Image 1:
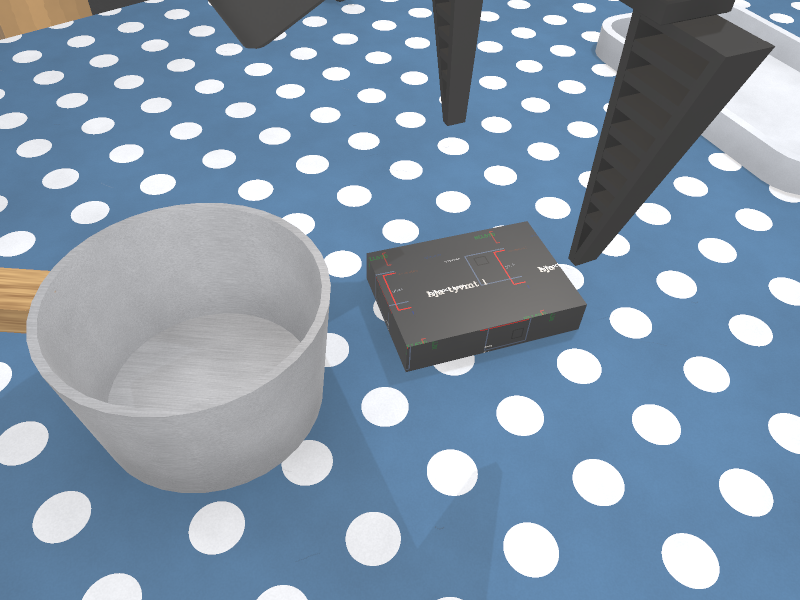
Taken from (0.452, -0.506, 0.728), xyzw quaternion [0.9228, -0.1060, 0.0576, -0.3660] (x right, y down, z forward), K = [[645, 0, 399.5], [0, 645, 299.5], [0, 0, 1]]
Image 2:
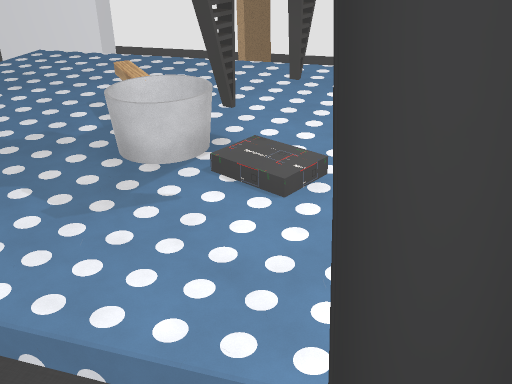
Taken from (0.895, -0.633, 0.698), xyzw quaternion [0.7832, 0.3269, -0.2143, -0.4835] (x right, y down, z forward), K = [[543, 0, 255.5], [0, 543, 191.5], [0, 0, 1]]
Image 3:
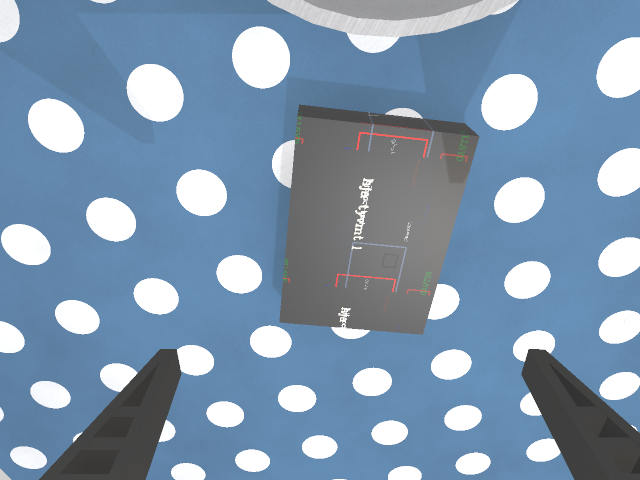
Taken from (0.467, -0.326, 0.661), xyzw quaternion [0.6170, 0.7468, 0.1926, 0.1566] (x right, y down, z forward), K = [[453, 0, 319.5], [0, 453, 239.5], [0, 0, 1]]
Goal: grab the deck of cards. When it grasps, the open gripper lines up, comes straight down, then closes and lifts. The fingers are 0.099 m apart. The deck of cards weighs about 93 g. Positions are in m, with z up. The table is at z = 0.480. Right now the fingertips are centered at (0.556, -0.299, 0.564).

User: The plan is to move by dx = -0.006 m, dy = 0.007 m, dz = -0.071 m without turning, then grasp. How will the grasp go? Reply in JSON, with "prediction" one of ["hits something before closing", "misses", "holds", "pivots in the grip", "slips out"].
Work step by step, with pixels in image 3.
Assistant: Open fingertips: (241, 232) and (477, 232)
Their height above the table: 0.013 m
Way in: clear.
The fingers overlap it by 0.006 m from their tips.
Width at the pads: 0.067 m
Once gripped, the pads press on it about 5° from head-on.
Weight: about 93 g
Center of mass: (366, 229), 0.001 m horizontally from the middle of where it's gripped
The pads can hold that.
Answer: {"prediction": "holds"}

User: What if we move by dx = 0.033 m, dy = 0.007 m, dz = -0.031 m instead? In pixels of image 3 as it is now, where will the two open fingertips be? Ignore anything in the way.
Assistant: (216, 368) and (474, 368)

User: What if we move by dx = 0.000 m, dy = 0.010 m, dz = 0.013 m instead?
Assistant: (204, 400) and (579, 400)
